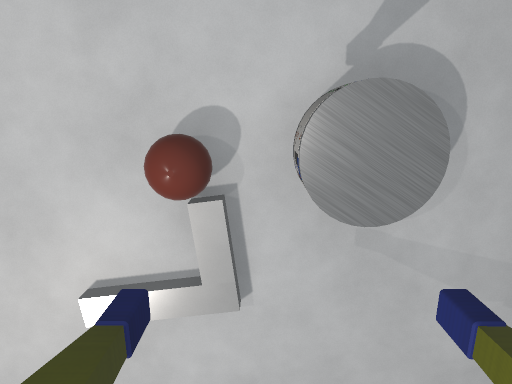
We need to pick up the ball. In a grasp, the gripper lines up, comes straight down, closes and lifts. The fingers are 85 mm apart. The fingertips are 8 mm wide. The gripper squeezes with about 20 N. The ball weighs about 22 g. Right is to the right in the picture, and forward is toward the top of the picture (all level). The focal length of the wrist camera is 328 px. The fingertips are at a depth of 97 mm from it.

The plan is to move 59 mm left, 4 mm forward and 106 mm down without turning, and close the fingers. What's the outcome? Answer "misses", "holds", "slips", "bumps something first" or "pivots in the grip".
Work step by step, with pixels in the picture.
Open fingertips: (108, 197) and (247, 196)
Their height above the table: 28 mm
Way in: clear.
The fingers overlap it by 8 mm from their tips.
They meet a corner or a slope.
That's too steep for friction to hold.
Answer: slips

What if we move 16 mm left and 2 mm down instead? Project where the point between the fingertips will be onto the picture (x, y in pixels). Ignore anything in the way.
(238, 300)

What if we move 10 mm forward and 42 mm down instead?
(283, 223)

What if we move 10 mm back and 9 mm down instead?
(289, 316)

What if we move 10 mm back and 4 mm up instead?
(293, 341)
